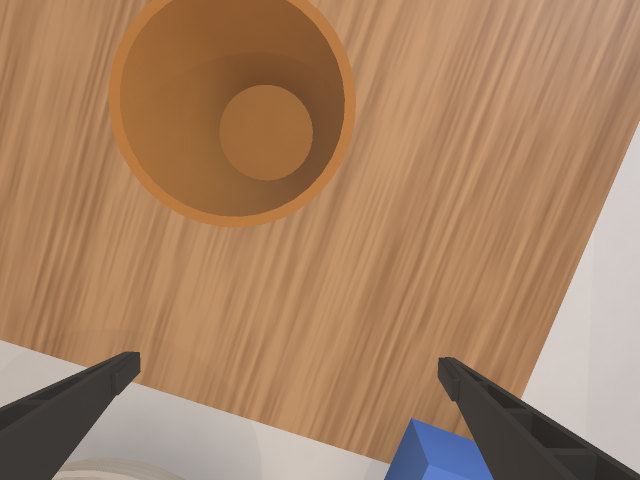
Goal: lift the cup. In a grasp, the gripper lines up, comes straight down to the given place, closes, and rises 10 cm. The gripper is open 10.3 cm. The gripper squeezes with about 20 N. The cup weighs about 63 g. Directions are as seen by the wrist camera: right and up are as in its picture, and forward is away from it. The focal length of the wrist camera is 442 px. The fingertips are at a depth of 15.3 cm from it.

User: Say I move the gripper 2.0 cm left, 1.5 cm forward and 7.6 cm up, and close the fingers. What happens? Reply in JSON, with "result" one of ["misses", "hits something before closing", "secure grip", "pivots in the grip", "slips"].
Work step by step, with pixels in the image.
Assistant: Open fingertips: [106, 153] and [375, 157]
Their height above the table: 5.8 cm
Way in: clear.
The fingers overlap it by 3.0 cm from their tips.
Width at the pads: 6.9 cm
Once gripped, the pads press on it about 10° from head-on.
Weight: about 63 g
Center of mass: [254, 123], 1.4 cm horizontally from the middle of where it's gripped
The pads can hold that.
Answer: {"result": "secure grip"}

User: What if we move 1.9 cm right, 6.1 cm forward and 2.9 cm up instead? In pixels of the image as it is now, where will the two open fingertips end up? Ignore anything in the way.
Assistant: [230, 266] and [442, 270]

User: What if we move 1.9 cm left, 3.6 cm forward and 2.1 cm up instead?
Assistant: [131, 289] and [371, 293]
